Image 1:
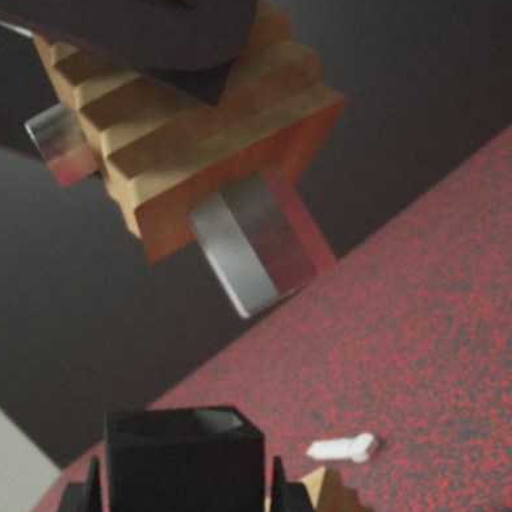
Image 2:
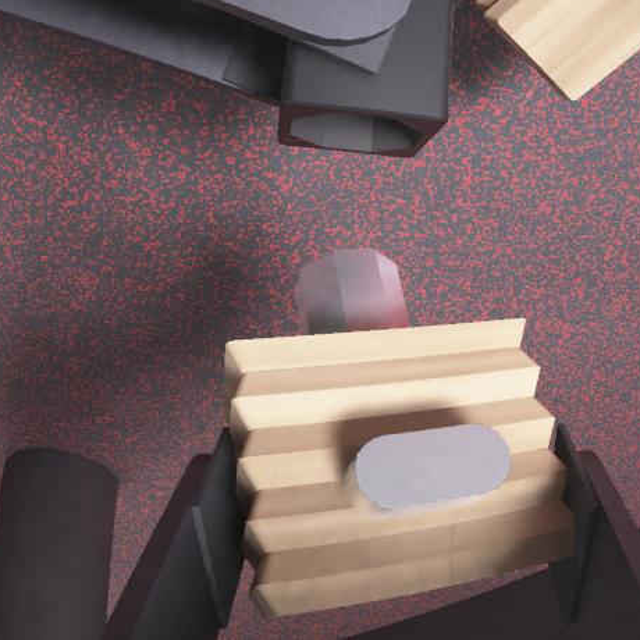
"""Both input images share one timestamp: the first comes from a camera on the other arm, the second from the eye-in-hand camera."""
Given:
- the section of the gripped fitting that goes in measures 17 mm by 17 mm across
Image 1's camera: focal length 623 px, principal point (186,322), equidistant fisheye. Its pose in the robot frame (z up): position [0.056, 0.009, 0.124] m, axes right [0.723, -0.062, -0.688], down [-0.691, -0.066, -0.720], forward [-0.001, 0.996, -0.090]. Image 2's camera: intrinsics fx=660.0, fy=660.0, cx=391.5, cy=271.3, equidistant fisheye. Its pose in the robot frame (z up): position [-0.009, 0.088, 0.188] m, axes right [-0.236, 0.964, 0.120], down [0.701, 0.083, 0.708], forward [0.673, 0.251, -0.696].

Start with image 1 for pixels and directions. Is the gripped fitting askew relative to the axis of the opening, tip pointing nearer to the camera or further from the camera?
Nearer
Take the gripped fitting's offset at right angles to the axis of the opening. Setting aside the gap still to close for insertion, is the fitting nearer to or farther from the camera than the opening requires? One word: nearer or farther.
farther
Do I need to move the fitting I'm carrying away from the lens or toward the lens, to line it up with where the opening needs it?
I need to move it toward the lens.
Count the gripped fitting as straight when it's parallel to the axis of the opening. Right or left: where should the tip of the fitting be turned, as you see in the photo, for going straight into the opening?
left
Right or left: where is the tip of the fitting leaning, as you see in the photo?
right
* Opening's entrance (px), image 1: (177,422)
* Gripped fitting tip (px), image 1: (290,292)
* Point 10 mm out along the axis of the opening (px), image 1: (175,359)
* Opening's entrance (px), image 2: (355,134)
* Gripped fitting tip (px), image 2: (344,273)
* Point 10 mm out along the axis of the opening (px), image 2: (350,199)
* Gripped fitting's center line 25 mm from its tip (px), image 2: (370,408)
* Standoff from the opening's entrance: 20 mm
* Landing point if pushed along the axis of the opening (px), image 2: (352,164)
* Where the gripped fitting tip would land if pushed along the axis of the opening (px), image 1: (292,410)
